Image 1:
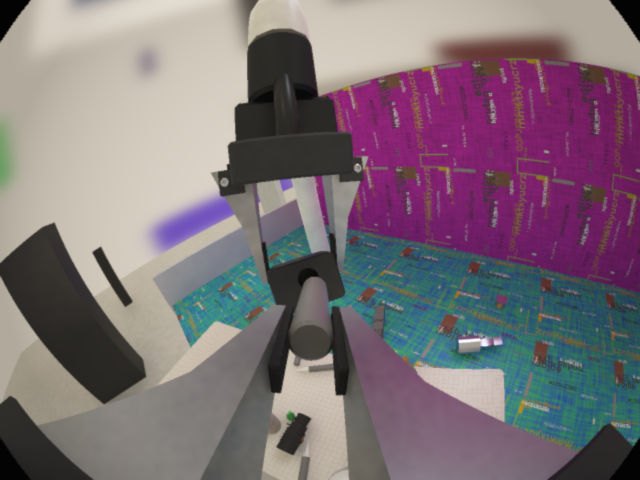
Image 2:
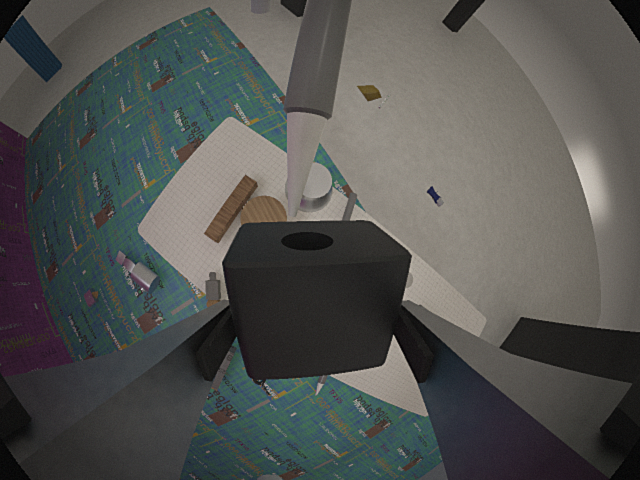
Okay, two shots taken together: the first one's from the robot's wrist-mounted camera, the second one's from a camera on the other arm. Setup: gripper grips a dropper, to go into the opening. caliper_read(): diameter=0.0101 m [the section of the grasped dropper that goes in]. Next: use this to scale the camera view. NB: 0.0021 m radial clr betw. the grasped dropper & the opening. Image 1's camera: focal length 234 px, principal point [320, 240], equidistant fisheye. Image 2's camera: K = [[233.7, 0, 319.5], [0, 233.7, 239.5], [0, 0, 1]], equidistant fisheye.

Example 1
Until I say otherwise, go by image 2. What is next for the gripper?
Tilt the dropper's back end 7° left, pivoting on its leading end. Shift the dropper 4.0 mm right. Then guide it straight in.
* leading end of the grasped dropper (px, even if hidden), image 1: [315, 278]
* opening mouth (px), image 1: [308, 278]
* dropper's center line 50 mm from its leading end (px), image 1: [313, 300]
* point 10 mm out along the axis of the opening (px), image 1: [309, 280]
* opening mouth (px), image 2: [307, 240]
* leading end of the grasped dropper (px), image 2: [292, 215]
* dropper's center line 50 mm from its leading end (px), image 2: [321, 37]
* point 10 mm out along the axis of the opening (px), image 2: [307, 204]
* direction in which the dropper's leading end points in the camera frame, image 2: [-0.15, 0.94, 0.31]
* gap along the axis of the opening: 6.8 mm
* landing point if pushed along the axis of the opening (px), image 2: [292, 240]
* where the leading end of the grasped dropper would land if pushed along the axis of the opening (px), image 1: [314, 277]
